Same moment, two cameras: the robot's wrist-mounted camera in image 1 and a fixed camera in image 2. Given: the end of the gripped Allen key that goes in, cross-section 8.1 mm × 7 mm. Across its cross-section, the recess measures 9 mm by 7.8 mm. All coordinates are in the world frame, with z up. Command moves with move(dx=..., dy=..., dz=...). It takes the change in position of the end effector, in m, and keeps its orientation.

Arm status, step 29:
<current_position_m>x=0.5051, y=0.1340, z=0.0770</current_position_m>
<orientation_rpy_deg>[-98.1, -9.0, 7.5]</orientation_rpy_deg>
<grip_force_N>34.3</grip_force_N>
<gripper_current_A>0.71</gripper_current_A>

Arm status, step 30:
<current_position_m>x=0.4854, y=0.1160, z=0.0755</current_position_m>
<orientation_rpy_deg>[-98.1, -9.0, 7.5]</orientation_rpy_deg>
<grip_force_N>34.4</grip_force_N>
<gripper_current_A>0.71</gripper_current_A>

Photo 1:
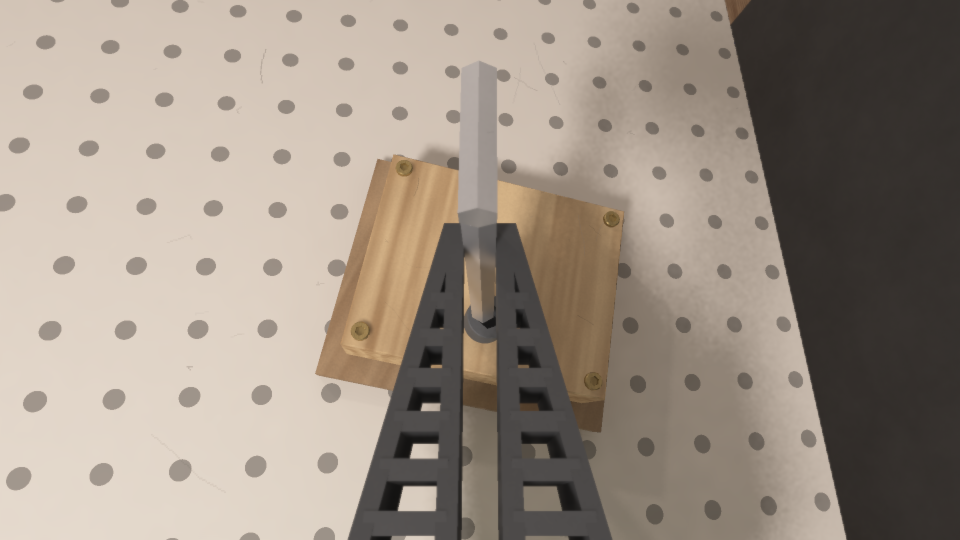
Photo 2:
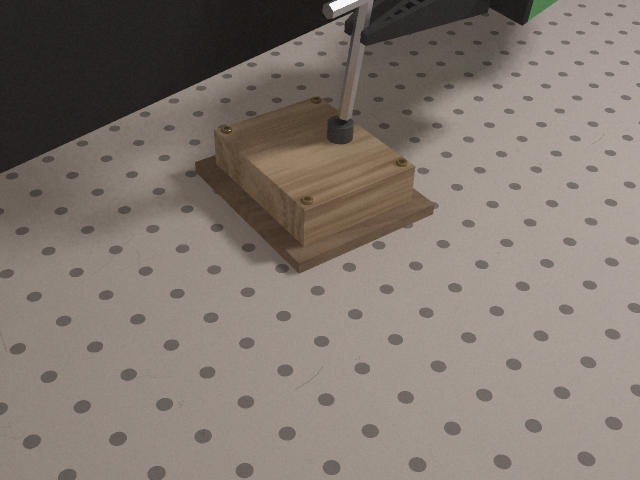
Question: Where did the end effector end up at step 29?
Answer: x=0.5051, y=0.1340, z=0.0770

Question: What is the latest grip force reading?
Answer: 34.4 N
